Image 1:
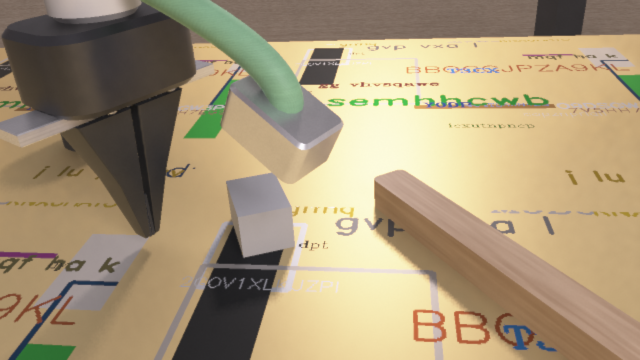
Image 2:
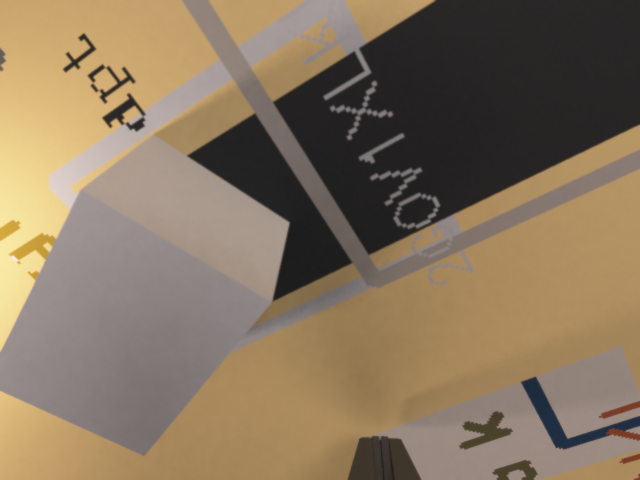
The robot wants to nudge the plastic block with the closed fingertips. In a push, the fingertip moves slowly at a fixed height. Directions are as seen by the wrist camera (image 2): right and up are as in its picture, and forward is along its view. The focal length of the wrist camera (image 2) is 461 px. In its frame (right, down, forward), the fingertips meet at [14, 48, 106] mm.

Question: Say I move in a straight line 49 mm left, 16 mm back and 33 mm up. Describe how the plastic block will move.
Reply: It slides, and turns clockwise by about 45° (seen from above).

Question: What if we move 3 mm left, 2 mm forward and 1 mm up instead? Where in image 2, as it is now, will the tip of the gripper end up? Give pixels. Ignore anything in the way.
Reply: [365, 442]

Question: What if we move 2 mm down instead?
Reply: [378, 456]

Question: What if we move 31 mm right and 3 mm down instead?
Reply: [515, 459]

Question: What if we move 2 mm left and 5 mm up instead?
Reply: [370, 427]
